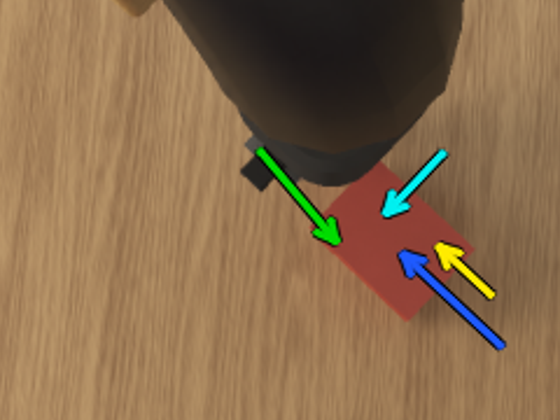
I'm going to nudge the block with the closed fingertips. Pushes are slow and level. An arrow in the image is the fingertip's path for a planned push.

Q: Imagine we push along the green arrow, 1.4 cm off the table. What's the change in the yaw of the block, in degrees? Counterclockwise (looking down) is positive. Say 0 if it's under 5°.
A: 10
